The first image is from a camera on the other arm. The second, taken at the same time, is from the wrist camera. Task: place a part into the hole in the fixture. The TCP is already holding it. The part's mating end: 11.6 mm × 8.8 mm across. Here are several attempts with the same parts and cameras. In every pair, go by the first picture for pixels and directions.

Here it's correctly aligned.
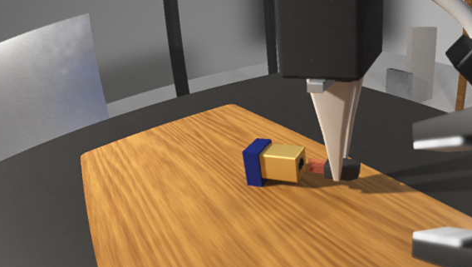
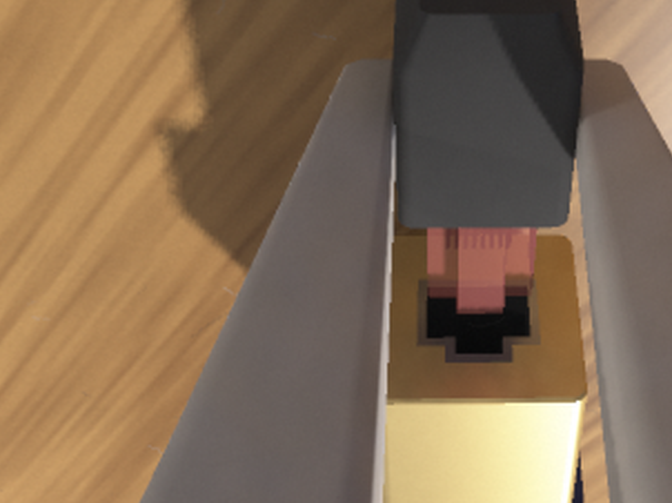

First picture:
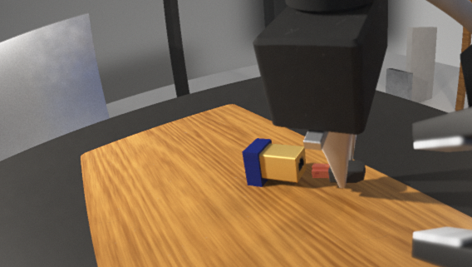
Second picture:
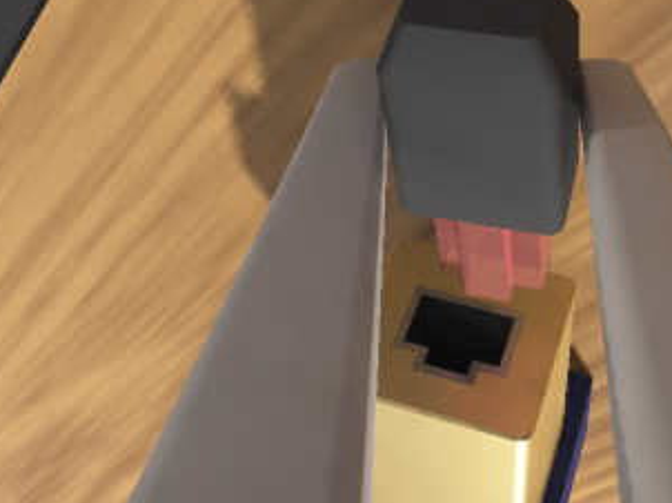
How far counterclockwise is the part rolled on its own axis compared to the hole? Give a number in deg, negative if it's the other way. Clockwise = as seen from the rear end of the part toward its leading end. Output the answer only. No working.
4

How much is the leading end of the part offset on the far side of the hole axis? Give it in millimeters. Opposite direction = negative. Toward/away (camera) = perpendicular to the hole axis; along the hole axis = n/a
-2

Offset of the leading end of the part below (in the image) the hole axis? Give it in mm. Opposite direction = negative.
4

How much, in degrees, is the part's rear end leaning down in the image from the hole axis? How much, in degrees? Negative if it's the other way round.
-6

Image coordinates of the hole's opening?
(301, 164)

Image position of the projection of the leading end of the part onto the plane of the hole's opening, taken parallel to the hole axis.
(299, 169)
